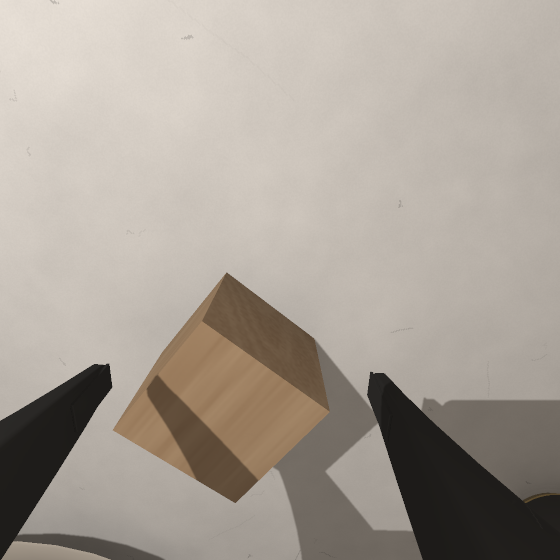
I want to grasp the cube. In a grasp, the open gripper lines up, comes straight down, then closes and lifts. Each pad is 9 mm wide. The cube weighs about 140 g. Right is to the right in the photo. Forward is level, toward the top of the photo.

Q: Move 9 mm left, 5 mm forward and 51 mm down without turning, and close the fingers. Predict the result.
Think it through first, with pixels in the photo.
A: Open fingertips: (142, 303) and (323, 309)
Their height above the table: 25 mm
Way in: clear.
The fingers overlap it by 36 mm from their tips.
They meet a corner or a slope.
That's too steep for friction to hold.
Answer: It slips out as the fingers close.

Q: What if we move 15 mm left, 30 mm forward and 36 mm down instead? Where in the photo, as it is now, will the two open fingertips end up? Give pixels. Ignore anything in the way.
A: (103, 258) and (313, 265)

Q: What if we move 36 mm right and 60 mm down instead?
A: (241, 305) and (411, 311)
